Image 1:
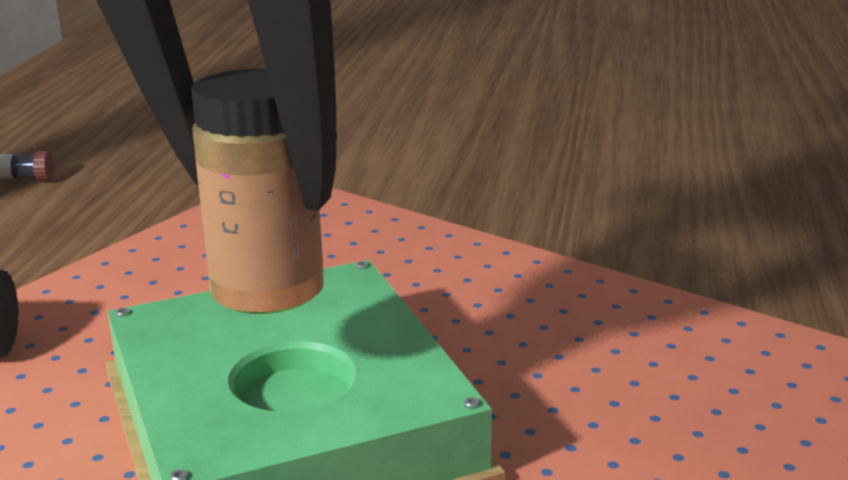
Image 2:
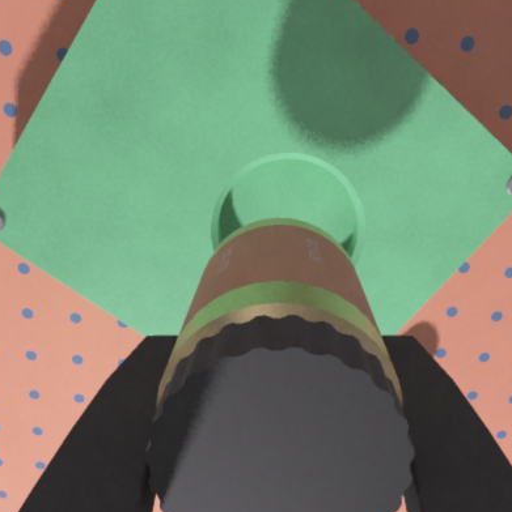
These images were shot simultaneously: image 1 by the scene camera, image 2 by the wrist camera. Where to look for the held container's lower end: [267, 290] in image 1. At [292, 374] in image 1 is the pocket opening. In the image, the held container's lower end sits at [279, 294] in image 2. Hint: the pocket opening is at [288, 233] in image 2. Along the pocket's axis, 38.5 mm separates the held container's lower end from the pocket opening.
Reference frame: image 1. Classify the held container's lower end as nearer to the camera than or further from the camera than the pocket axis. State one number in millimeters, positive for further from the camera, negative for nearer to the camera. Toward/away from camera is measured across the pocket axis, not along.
-2.4

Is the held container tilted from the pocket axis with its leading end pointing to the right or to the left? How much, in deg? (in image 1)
0 degrees

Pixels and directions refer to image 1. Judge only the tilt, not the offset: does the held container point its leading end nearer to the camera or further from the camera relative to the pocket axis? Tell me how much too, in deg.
2 degrees nearer

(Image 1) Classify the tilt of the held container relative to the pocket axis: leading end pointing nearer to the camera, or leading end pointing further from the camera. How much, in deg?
2 degrees nearer
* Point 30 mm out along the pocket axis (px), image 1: [287, 306]
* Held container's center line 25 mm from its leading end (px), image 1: [262, 227]
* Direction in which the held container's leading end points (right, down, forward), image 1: [0.02, 0.91, 0.41]
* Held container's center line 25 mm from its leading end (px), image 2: [279, 331]
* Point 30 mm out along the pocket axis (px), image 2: [292, 263]
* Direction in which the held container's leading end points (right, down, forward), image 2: [0.00, -0.44, 0.90]
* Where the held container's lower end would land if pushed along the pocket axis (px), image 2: [276, 252]
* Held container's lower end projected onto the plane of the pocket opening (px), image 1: [275, 379]

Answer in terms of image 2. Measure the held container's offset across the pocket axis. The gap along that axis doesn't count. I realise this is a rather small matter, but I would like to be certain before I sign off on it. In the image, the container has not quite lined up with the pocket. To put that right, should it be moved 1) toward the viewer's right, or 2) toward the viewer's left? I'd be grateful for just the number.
1
